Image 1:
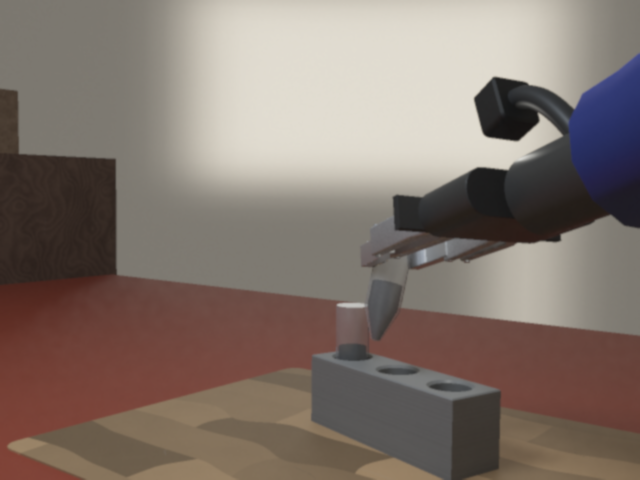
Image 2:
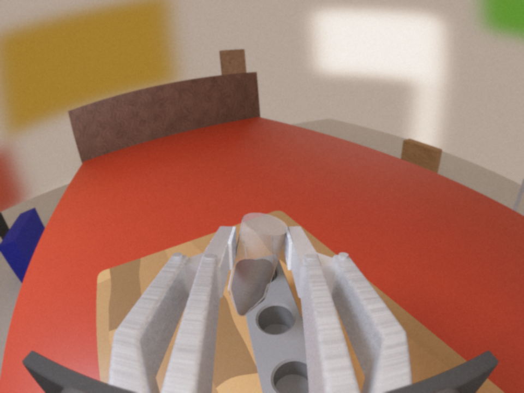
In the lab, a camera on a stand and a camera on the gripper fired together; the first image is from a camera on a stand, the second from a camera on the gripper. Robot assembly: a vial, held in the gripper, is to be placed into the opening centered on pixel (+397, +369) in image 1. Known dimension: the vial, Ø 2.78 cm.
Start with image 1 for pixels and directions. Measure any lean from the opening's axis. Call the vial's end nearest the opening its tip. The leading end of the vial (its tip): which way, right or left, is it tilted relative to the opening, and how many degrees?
Left, 10.8°
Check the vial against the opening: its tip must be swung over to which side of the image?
Right
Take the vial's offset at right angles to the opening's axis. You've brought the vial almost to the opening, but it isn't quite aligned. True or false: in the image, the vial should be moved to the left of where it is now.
False
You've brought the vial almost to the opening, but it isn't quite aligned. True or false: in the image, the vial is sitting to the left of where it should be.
True
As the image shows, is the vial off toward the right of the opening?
No
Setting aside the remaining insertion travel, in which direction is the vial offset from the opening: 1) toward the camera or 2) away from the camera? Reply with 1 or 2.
1
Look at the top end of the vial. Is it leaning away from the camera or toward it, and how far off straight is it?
Away from the camera, 15.8 degrees
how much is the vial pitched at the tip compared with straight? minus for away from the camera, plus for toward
+15.8°
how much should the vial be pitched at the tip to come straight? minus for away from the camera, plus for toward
-15.8°
